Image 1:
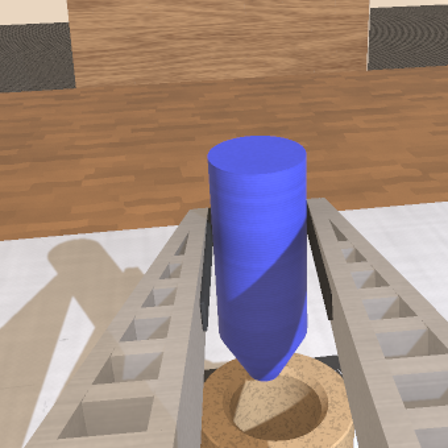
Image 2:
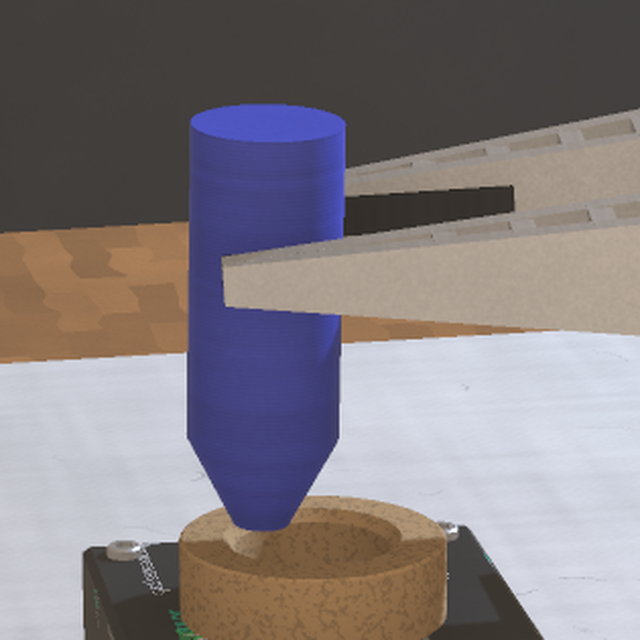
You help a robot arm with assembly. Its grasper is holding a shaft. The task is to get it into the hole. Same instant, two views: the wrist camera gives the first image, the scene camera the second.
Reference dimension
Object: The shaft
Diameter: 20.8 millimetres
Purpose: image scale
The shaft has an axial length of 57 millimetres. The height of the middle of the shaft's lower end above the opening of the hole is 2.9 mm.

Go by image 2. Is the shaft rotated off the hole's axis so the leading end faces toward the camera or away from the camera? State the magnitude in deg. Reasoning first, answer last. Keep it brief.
If it were straight, the shaft would be seen about 71° from end-on
It's seen about 70° from end-on
Its tail end leans 71 - 70 = 1° toward the camera, so its leading end points away from the camera
Answer: away, 1°
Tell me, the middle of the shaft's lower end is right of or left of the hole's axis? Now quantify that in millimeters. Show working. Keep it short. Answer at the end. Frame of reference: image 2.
Leading end at x=261, y=522, hole at x=312, y=536
Gap along the axis ≈ 2.9 mm
Pushed straight in, it lands at x=261, y=542
Its miss has a component of 50.9 px left
Scale that way ≈ 7.29 px/mm
Offset = 50.9 / 7.29 = 7.0 mm
Answer: left, 7.0 mm
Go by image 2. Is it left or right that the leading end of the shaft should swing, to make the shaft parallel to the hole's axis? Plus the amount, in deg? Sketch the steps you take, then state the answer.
Leading end at x=261, y=522
50 mm back along its center line: x=267, y=170
If it were straight, that would be at x=255, y=169
The difference has a component of 11.6 px right
At about 7.46 px/mm, that's 11.6 / 7.46 = 1.6 mm
Its tail end leans asin(1.6 / 50) = 2° that way, so its leading end points left
Answer: right, 2°
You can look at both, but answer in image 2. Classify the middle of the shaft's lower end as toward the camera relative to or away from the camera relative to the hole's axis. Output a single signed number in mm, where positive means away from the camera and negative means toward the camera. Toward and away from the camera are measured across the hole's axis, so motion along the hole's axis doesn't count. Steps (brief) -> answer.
Image 2: leading end at x=261, y=522, hole at x=312, y=536
Image 1: leading end at x=264, y=370, hole at x=275, y=400
Let g be the gap along the axis, d the offset away from image 2's camera, and s the offset to the right in image 2
s ≈ -7.0 mm
In image 2 it looks 1.9 mm out along the axis: 0.95 g + 0.32 d = 1.9
In image 1 it looks -2.6 mm across the axis (right is positive): 1.0 d + 0.01 s = -2.6
Solving: g = 2.9 mm, d = -2.5 mm
Answer: -2.5
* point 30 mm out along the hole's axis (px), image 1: x=274, y=288
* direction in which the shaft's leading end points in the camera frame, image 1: [0.04, 0.93, 0.36]
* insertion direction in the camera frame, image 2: [0.04, 0.97, 0.23]
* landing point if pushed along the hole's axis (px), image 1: x=264, y=379
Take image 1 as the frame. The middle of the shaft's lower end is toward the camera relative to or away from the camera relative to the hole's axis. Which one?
away
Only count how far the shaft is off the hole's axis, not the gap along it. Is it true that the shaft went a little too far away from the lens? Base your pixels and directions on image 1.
Yes
